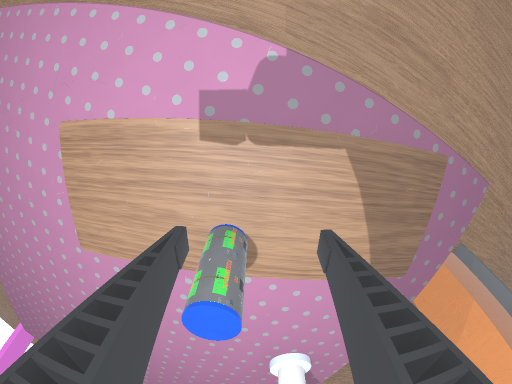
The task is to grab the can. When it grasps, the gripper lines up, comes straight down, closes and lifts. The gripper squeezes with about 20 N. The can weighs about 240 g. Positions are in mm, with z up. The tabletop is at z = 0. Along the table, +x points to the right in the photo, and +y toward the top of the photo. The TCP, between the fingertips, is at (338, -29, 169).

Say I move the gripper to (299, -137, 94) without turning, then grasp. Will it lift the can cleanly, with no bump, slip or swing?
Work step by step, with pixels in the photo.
Open fingertips: (185, 287) and (246, 291)
Their height above the table: 94 mm
Way in: clear.
The fingers overlap it by 40 mm from their tips.
Width at the pads: 52 mm
Once gripped, the pads press on it head-on.
Weight: about 240 g
Center of mass: (220, 275), 5 mm horizontally from the middle of where it's gripped
The pads can hold that.
Answer: Yes

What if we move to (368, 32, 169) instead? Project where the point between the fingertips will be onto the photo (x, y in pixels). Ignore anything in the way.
(331, 101)

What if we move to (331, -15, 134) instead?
(242, 185)

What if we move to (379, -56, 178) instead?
(333, 292)

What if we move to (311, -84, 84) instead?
(224, 239)

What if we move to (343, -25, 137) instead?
(261, 204)

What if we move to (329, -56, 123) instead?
(241, 236)

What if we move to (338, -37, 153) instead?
(253, 236)

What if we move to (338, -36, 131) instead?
(254, 216)
